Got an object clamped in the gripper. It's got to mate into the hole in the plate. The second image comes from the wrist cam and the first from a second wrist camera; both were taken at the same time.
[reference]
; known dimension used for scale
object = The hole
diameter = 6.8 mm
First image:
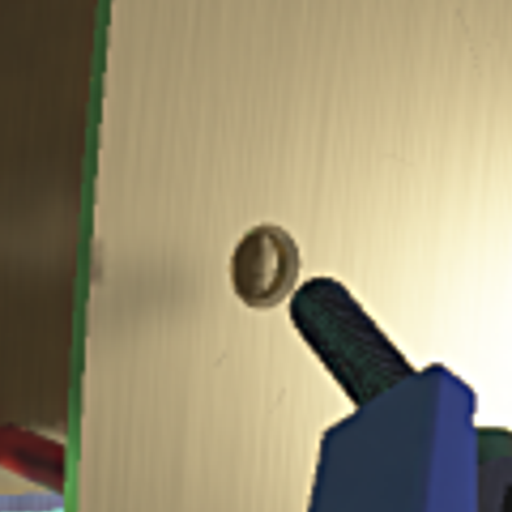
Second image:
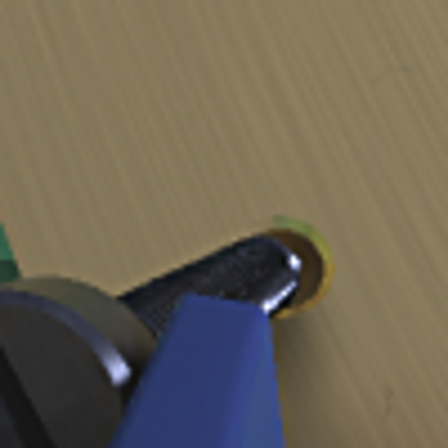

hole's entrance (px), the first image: x=265, y=266
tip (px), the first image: x=318, y=305
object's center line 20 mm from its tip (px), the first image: x=389, y=392
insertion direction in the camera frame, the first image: [-0.67, -0.17, 0.72]
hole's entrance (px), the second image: x=280, y=266
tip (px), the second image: x=262, y=274
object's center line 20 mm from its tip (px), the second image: x=175, y=323
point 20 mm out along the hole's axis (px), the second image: x=258, y=210
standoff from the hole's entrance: 11.2 mm
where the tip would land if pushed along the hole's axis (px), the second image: x=274, y=300
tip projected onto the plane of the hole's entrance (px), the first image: x=249, y=291
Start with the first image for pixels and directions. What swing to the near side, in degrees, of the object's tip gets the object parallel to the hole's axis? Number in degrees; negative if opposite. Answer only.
+16
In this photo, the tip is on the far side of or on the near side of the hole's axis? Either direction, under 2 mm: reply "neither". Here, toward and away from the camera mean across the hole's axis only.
neither
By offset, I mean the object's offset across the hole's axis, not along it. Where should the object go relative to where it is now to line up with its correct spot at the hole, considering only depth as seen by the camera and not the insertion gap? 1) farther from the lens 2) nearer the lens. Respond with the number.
1
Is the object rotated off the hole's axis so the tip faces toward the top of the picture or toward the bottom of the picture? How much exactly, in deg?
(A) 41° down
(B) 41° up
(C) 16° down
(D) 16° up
D
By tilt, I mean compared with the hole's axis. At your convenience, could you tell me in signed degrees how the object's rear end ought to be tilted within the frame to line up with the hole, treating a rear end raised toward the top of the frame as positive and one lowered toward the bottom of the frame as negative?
+16°
